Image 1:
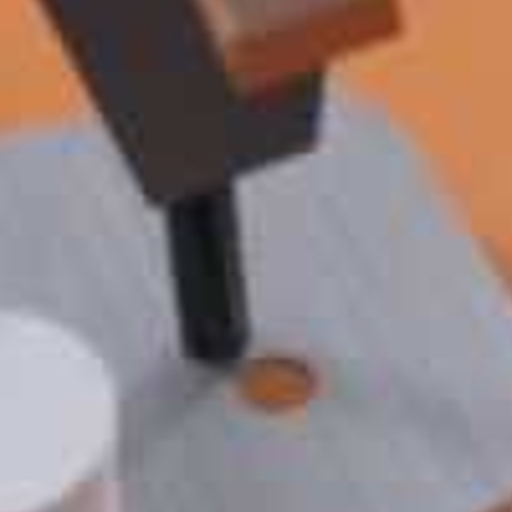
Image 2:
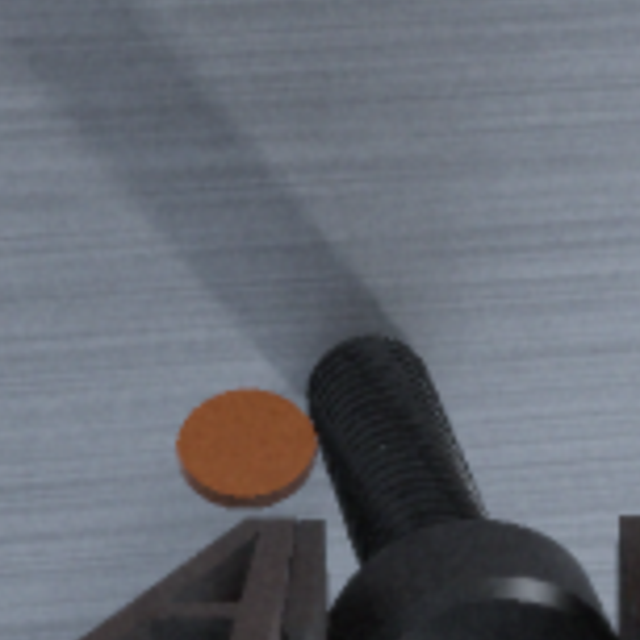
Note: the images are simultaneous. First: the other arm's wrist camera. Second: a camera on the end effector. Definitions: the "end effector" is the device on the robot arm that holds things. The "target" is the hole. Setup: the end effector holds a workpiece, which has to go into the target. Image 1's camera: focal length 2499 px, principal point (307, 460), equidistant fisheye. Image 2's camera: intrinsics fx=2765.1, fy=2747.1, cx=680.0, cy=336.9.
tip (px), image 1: (215, 343)
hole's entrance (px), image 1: (276, 384)
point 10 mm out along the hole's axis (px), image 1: (274, 318)
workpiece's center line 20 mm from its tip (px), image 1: (198, 196)
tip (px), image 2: (366, 388)
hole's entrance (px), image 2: (247, 450)
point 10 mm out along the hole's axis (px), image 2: (250, 531)
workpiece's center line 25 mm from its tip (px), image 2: (442, 591)
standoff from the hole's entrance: 0.5 mm
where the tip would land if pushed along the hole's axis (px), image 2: (366, 384)
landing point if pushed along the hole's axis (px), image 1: (216, 347)

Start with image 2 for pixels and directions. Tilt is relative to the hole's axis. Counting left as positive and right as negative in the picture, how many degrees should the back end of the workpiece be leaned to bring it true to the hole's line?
6°

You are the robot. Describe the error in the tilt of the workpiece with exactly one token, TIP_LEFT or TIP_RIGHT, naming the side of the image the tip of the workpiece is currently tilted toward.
TIP_LEFT

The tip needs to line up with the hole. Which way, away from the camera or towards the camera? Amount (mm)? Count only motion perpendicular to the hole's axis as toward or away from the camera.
away, 4.0 mm
